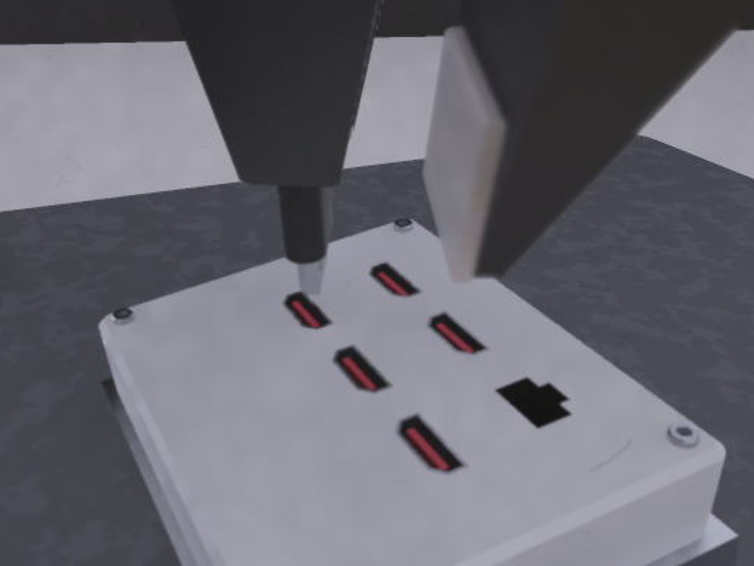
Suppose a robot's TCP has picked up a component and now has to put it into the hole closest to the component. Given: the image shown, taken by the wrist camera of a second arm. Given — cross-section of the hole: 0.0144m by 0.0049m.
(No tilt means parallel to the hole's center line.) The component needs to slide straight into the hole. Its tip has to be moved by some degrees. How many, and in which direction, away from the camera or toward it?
2 degrees, toward the camera.

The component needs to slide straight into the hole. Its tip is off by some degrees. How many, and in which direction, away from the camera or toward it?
2 degrees, away from the camera.

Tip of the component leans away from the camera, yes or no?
Yes

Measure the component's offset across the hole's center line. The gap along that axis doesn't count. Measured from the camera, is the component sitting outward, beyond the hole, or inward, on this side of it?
Outward

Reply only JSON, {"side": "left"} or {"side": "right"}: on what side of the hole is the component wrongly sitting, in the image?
{"side": "right"}

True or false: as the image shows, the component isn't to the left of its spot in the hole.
True

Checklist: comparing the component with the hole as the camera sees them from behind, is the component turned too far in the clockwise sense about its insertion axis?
Yes
